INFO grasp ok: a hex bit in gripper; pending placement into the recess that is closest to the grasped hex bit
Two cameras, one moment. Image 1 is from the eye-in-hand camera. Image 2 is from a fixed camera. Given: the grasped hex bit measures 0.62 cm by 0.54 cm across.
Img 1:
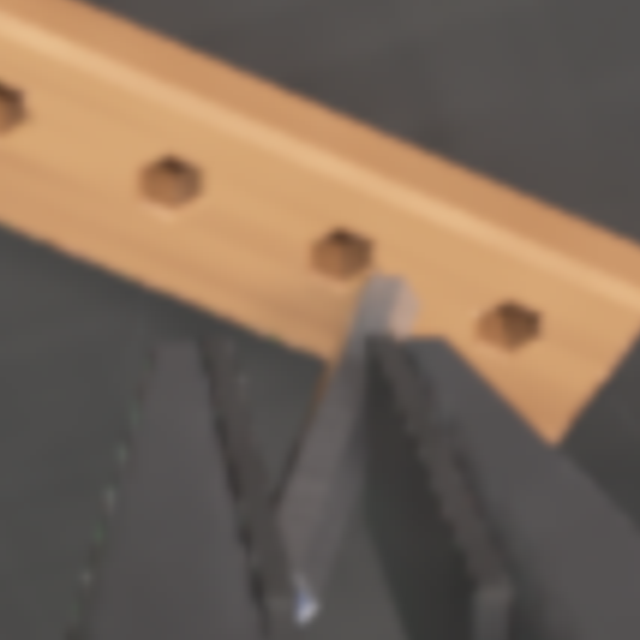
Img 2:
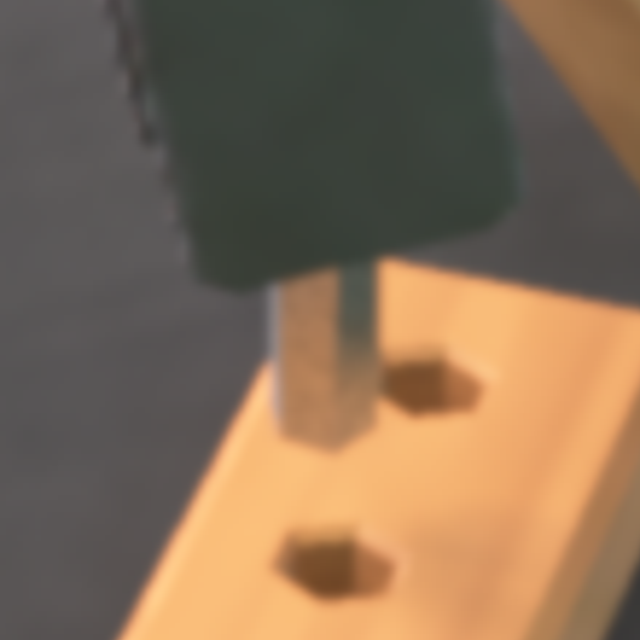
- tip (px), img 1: [388, 297]
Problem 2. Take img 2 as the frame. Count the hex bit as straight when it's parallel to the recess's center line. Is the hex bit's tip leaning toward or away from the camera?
It's leaning away from the camera.
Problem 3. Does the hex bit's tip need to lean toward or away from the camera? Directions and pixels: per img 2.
It needs to lean toward the camera.
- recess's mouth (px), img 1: [342, 259]
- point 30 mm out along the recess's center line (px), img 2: [374, 89]
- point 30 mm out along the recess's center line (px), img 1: [357, 466]
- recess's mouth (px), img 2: [341, 561]
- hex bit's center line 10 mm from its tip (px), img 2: [325, 293]
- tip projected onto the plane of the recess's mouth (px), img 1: [384, 255]
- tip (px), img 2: [324, 416]
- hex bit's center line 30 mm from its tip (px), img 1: [319, 480]
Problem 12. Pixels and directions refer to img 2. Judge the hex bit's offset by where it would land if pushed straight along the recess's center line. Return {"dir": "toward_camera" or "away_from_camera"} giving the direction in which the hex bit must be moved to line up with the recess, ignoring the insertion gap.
{"dir": "toward_camera"}
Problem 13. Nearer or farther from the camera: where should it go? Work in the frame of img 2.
nearer
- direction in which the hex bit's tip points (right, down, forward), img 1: [0.33, -0.38, 0.86]
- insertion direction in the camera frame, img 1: [0.08, -0.48, 0.87]
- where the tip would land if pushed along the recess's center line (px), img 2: [317, 519]
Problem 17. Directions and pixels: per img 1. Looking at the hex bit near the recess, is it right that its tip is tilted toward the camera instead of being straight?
No
